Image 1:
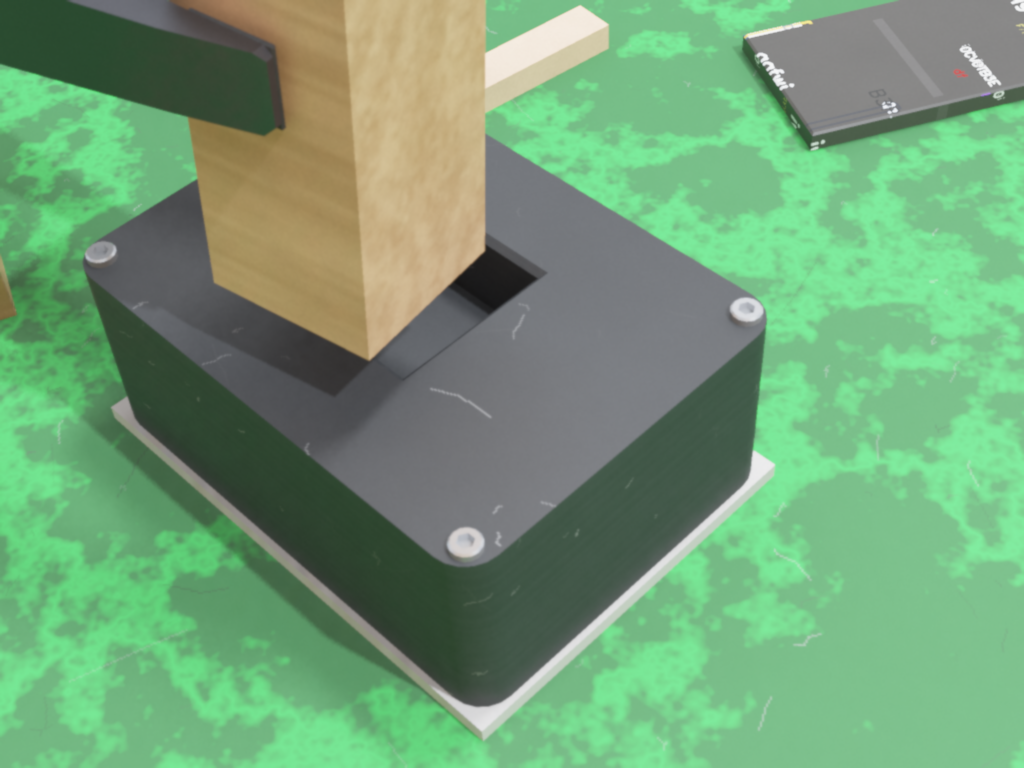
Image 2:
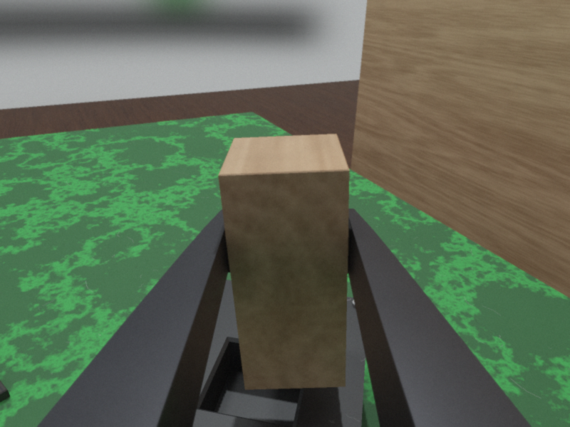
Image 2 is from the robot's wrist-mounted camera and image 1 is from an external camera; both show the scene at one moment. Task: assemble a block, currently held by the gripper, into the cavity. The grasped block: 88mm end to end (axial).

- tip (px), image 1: (351, 267)
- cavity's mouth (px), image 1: (408, 277)
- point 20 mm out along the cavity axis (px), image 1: (398, 207)
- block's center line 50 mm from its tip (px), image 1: (334, 55)
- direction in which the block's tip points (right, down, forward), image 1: [-0.01, 0.70, 0.72]
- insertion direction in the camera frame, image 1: [0.05, 0.67, 0.74]
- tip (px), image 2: (294, 352)
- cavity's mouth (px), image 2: (257, 377)
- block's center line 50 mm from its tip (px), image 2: (289, 250)
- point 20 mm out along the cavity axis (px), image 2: (256, 343)
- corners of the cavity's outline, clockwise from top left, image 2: (229, 339), (308, 352), (292, 424), (198, 406)
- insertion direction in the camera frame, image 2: [-0.02, 0.88, 0.47]
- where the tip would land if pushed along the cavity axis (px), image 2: (293, 378)
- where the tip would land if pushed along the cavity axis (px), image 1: (360, 323)

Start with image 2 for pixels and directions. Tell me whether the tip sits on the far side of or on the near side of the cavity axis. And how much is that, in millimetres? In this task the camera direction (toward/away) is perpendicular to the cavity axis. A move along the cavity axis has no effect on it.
near side, 0.9 mm

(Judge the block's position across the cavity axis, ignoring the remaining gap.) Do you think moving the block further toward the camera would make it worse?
Yes

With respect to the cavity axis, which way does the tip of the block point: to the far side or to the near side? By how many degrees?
near side, 2°

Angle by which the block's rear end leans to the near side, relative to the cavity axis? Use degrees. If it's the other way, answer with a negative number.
-2

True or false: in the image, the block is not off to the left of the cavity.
True

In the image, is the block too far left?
No

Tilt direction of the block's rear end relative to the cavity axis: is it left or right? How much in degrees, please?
left, 4°

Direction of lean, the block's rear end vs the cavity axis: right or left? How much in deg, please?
left, 4°

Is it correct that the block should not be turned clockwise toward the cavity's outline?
No
